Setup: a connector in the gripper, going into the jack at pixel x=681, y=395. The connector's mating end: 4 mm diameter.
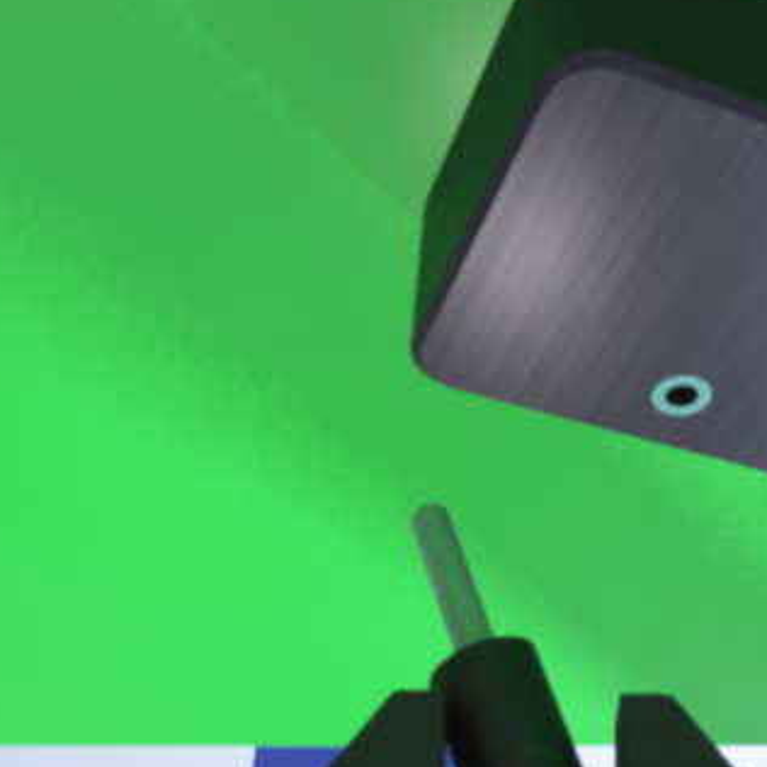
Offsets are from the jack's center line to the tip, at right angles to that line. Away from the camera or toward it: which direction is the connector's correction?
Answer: Away from the camera.

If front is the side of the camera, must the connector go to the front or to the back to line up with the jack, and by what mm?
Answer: To the back, 29 mm.

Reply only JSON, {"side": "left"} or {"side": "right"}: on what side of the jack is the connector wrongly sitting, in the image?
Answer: {"side": "left"}

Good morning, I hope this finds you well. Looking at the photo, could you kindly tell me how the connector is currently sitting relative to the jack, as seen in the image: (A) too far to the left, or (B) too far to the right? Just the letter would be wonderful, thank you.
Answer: A

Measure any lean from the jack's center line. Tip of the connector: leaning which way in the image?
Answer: Left

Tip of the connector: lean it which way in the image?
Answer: Right
